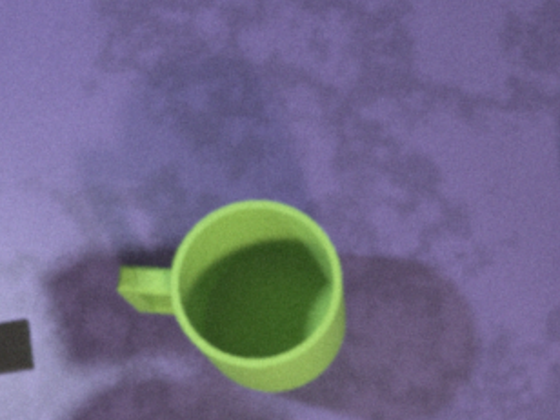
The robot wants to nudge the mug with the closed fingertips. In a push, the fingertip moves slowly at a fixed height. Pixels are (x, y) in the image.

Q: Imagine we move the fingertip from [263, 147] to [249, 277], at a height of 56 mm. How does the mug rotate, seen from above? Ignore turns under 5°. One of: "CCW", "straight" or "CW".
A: straight
